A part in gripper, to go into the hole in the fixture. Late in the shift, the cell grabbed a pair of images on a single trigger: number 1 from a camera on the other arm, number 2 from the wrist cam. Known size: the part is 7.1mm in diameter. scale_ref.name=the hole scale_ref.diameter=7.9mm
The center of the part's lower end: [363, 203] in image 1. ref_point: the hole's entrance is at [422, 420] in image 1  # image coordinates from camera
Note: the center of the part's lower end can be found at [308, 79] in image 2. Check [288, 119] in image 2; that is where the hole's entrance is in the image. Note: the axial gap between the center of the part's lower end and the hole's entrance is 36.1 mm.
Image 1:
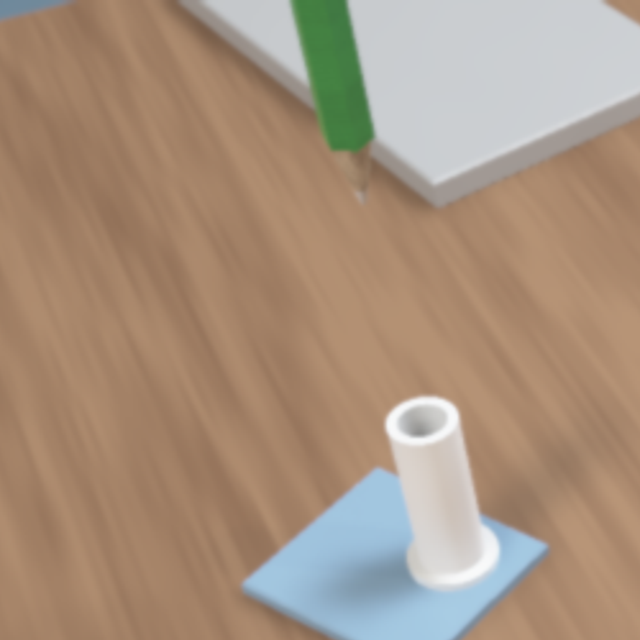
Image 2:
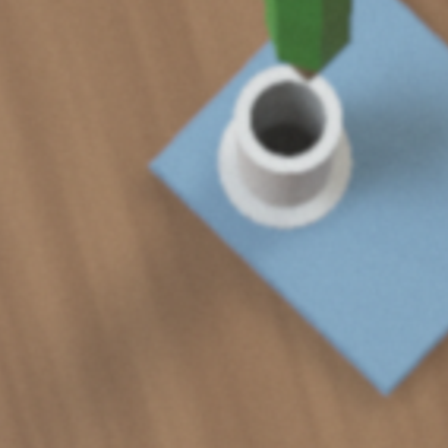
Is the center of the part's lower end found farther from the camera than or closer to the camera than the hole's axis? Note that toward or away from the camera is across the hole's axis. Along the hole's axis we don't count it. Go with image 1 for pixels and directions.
farther

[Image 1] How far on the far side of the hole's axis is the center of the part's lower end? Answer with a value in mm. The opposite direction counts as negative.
2.9

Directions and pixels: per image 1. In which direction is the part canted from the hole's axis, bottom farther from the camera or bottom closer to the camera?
farther

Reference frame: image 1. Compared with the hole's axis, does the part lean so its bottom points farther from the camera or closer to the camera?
farther

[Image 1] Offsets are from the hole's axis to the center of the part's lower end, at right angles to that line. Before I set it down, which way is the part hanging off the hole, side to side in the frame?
Left

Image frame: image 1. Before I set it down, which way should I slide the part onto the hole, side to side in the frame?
Right

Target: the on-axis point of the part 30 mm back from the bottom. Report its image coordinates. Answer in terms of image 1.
[321, 12]

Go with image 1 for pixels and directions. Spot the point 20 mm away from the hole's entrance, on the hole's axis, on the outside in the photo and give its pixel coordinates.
[396, 311]

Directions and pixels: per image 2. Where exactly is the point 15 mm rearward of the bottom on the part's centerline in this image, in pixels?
[308, 15]

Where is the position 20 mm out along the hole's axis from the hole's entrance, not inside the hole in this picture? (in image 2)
[290, 82]

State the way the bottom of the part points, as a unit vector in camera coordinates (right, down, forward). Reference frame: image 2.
[-0.01, 0.23, 0.97]

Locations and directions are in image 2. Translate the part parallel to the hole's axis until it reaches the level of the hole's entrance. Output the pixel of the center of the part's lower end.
[301, 146]

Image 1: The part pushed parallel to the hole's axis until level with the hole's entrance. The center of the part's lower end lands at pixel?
[412, 410]

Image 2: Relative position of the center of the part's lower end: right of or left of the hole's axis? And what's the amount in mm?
right, 1.3 mm
